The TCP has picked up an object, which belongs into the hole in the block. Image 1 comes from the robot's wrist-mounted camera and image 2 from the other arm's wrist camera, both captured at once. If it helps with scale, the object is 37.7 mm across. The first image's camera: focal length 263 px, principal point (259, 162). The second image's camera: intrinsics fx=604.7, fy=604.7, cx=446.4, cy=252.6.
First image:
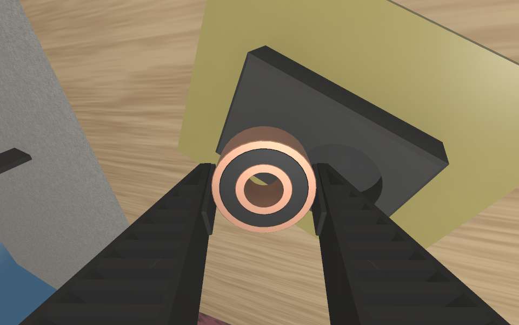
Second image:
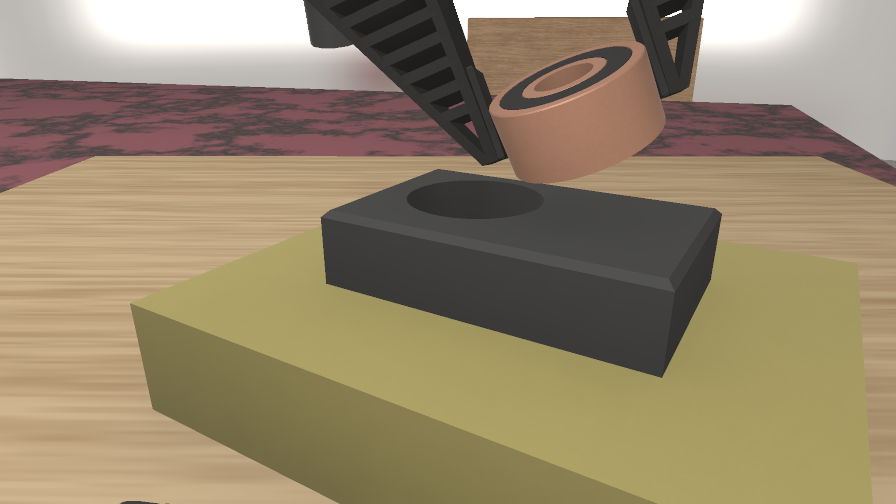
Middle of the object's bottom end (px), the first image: (263, 170)
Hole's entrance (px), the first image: (336, 181)
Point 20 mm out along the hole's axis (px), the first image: (327, 209)
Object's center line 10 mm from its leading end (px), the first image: (263, 181)
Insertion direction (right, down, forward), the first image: [0.40, -0.49, 0.77]
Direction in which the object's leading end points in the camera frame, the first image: [0.02, -0.39, 0.92]
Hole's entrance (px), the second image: (475, 197)
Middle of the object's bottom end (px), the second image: (586, 143)
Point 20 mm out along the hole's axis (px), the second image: (476, 125)
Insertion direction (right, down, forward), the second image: [0.00, 0.93, 0.37]
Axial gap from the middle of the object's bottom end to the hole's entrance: 17.9 mm
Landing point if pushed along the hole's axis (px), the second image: (580, 212)
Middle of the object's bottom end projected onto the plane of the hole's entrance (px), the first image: (278, 150)

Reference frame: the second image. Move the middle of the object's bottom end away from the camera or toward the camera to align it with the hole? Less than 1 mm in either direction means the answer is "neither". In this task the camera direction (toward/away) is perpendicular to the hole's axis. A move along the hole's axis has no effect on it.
Away

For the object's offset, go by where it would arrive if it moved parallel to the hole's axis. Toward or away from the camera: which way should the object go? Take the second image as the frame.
Away from the camera

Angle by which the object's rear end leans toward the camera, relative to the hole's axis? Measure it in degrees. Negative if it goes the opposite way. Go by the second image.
9.4

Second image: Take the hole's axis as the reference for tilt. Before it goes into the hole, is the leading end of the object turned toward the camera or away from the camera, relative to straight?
away

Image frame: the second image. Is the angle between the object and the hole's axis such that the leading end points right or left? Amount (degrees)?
23.0° right

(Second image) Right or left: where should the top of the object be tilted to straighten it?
right

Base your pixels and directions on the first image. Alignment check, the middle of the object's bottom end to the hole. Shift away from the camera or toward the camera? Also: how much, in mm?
0.6 mm away
